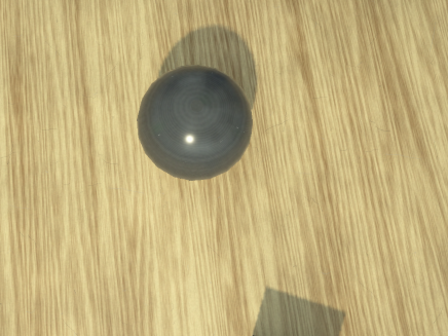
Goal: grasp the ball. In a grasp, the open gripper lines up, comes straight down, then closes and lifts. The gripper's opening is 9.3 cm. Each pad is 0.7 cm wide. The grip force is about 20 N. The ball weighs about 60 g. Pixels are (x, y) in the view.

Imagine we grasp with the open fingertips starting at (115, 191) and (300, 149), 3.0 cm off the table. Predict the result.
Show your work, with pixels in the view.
Way in: clear.
The fingers overlap it by 1.7 cm from their tips.
They meet a corner or a slope.
That's too steep for friction to hold.
Answer: It slips out as the fingers close.
